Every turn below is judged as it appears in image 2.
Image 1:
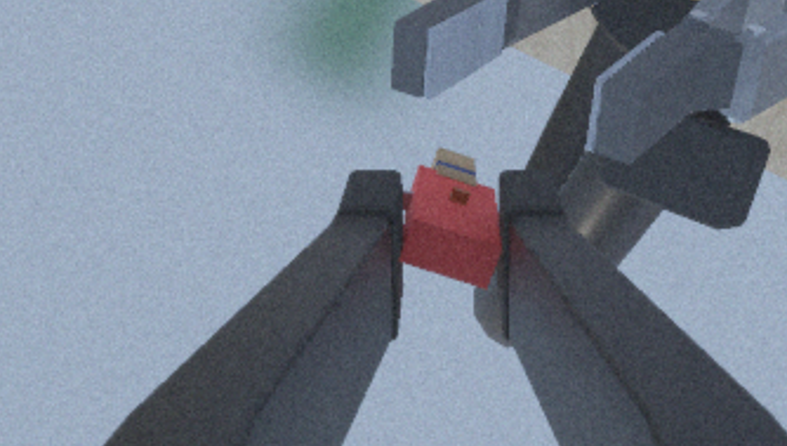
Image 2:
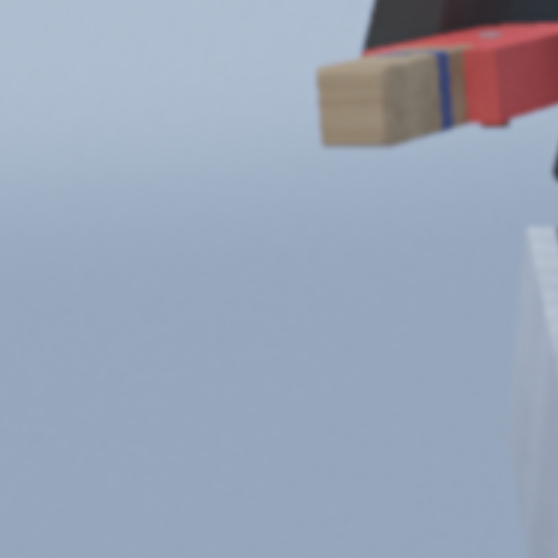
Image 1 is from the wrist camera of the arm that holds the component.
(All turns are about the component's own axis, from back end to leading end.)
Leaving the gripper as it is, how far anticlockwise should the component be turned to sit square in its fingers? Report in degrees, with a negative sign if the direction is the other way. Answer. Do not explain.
-18.9
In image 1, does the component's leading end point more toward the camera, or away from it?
Away
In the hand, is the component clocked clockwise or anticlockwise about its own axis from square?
Anticlockwise
